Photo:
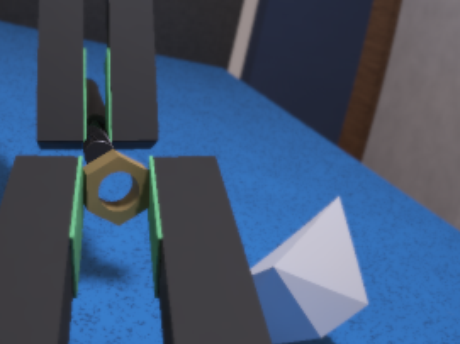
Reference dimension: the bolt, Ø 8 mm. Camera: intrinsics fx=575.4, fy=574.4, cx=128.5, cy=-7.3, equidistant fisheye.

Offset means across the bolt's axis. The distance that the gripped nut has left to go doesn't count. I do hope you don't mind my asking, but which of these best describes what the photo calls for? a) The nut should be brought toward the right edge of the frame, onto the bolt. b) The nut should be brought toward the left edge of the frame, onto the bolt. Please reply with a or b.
b

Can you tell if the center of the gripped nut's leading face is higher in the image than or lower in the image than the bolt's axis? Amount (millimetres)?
0.2 mm lower

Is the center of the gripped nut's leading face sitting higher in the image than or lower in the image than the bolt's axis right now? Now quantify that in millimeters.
0.2 mm lower

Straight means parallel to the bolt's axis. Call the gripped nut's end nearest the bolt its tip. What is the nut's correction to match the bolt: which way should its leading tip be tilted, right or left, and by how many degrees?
Right, 7.1 degrees

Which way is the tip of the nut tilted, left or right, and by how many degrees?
Left, 7.1 degrees
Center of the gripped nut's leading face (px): (112, 182)
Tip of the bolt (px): (99, 155)
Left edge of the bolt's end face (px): (84, 155)
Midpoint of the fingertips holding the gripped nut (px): (115, 184)
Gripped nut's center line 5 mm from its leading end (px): (117, 189)
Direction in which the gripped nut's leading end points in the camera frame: [-0.22, 0.05, 0.97]
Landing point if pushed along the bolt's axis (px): (105, 156)
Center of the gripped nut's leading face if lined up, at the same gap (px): (104, 181)
